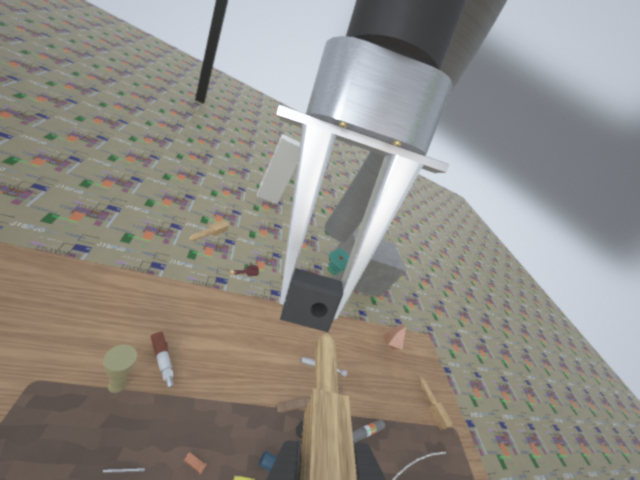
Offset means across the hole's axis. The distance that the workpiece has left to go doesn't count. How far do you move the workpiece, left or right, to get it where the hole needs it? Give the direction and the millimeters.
4.6 mm left
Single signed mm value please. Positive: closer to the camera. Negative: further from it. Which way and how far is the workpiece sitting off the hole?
-2.9
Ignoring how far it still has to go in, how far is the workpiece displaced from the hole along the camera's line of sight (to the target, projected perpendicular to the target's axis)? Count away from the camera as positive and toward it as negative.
+2.9 mm
